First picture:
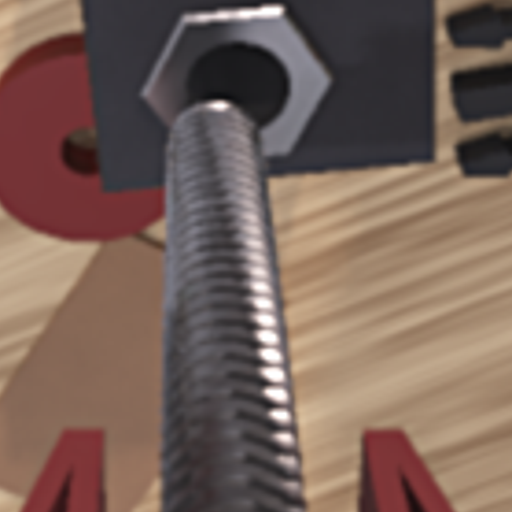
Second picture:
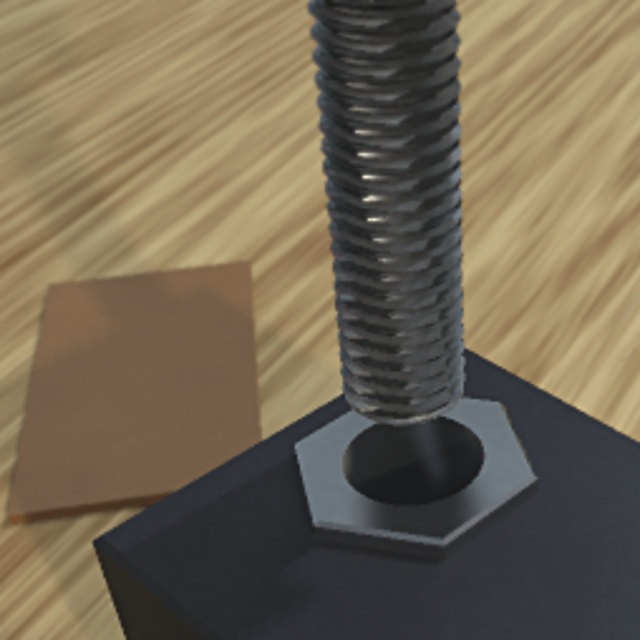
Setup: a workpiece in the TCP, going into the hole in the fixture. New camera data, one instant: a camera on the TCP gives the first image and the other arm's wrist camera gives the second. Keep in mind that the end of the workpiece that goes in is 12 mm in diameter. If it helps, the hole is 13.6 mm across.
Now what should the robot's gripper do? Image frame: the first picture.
Swing the workpiece's rear end 2° right, pivoting on its leading end. Shift the workpiece 3.6 mm right and 4.4 mm toward the camera. Then guide it straight in.
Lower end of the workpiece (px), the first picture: [215, 142]
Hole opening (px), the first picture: [237, 89]
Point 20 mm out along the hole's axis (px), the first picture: [254, 198]
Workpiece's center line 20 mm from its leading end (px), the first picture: [221, 260]
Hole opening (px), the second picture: [413, 458]
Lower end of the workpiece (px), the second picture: [404, 390]
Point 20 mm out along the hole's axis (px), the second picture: [394, 278]
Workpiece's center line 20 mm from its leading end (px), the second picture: [394, 205]
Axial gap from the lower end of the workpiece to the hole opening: 3.8 mm
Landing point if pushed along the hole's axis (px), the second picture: [407, 421]
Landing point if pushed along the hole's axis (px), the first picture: [213, 122]
